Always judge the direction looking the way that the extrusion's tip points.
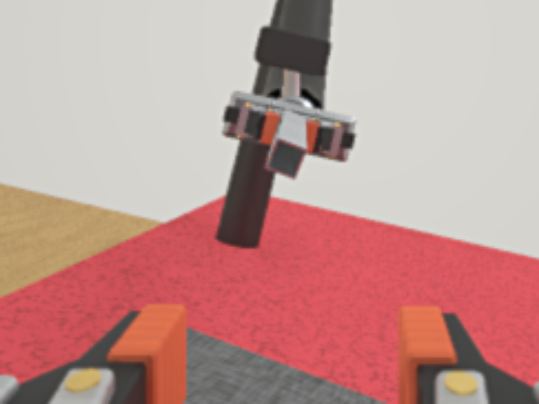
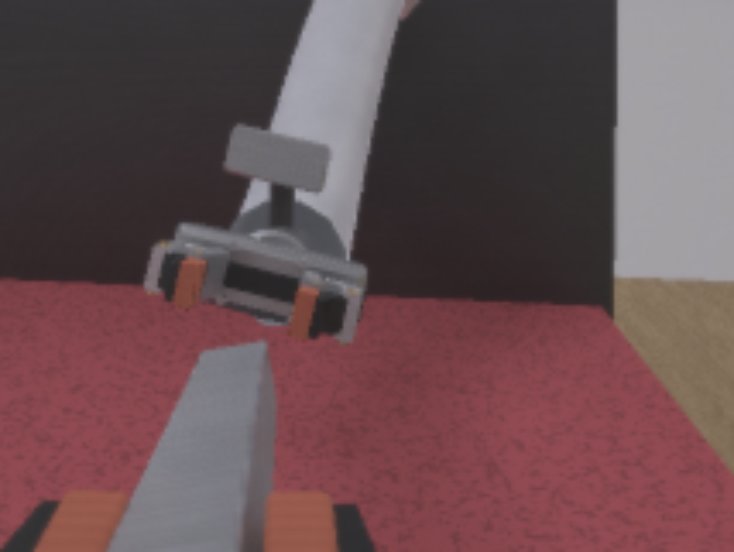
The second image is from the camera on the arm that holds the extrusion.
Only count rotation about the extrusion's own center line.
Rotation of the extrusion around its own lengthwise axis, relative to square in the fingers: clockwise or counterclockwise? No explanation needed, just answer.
counterclockwise
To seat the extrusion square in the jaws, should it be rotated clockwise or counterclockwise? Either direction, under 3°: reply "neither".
clockwise
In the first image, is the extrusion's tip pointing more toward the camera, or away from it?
toward
